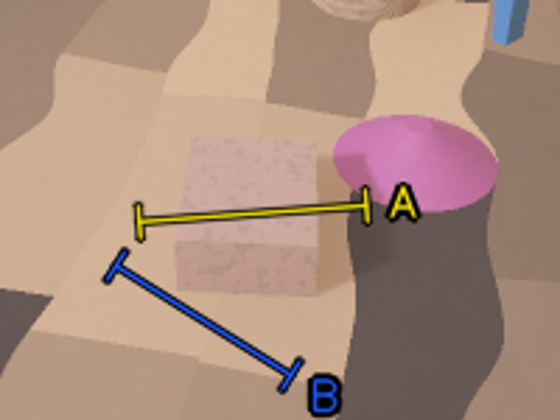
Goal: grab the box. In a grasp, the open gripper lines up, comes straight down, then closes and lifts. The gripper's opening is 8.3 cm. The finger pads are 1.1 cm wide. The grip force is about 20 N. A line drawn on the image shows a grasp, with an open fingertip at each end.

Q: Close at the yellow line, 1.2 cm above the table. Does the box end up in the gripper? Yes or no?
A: Yes
